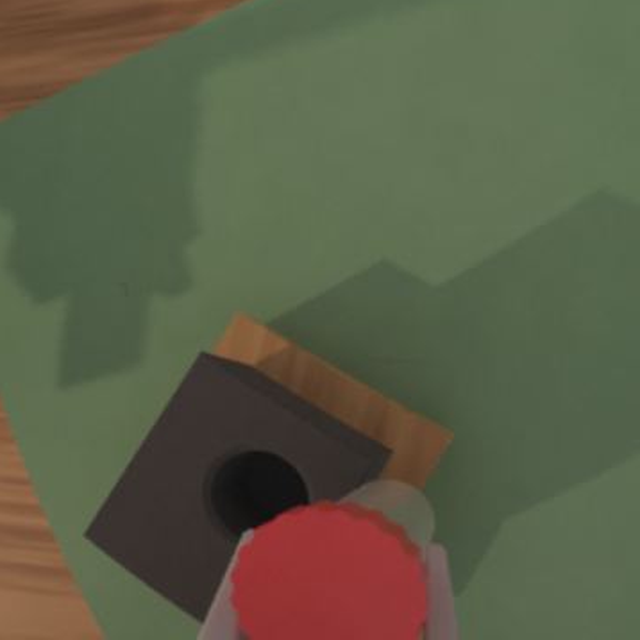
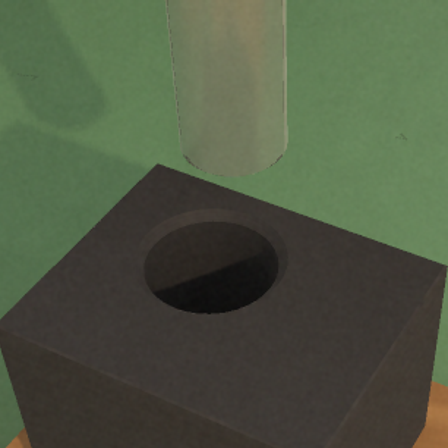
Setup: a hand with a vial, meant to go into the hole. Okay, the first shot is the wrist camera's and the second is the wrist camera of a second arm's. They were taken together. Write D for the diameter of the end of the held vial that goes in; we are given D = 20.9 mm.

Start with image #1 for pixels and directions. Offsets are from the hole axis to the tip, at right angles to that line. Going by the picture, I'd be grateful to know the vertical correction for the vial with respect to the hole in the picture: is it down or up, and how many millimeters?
Up, 2.7 mm
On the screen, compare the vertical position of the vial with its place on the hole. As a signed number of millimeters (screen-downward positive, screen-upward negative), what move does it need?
-2.7 mm
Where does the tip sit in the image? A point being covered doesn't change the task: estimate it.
[388, 521]
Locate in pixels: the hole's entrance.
[257, 498]
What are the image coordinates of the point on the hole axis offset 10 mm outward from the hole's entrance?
[245, 502]
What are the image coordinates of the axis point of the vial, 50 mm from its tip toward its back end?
[357, 560]
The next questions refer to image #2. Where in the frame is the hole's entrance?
[210, 258]
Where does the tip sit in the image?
[234, 146]
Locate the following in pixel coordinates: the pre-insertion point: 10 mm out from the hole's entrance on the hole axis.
[207, 214]
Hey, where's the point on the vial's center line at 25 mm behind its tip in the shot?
[227, 29]
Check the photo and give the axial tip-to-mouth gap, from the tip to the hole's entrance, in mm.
1.1 mm
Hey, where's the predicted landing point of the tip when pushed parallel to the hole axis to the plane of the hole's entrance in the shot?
[234, 151]
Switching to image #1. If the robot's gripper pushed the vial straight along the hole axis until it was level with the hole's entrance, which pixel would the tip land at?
[389, 520]
